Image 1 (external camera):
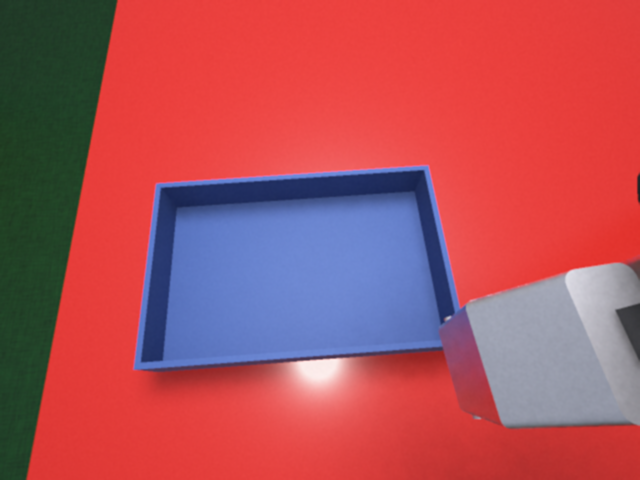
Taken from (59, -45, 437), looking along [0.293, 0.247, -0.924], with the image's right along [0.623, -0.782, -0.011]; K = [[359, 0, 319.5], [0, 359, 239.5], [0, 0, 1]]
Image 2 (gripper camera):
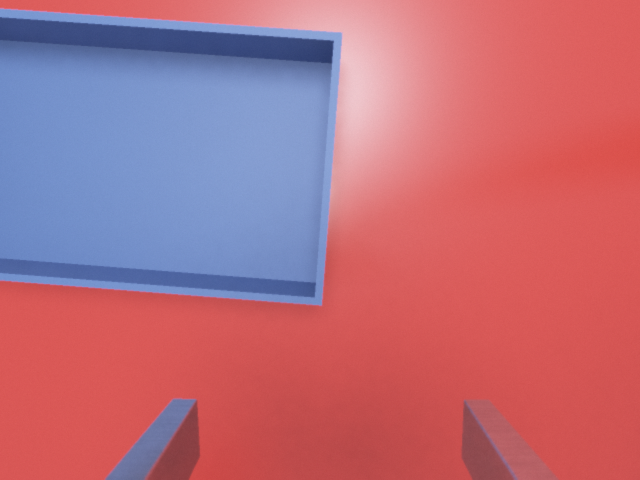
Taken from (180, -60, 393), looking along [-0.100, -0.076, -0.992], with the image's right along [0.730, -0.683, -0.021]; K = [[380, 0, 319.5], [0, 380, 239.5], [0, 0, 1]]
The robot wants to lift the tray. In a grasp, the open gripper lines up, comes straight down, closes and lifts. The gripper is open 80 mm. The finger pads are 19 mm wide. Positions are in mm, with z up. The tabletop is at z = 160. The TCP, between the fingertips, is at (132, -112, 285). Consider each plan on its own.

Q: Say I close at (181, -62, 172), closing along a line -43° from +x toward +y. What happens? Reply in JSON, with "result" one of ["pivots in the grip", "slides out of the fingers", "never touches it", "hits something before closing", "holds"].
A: {"result": "holds"}

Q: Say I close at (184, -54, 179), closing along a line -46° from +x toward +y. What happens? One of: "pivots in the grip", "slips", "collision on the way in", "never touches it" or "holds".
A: holds

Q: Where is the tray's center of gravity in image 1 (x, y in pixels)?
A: (299, 267)

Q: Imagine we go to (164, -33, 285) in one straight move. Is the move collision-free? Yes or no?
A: Yes

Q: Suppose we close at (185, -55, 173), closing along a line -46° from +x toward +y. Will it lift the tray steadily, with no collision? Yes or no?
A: Yes

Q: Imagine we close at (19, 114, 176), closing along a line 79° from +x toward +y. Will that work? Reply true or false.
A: false
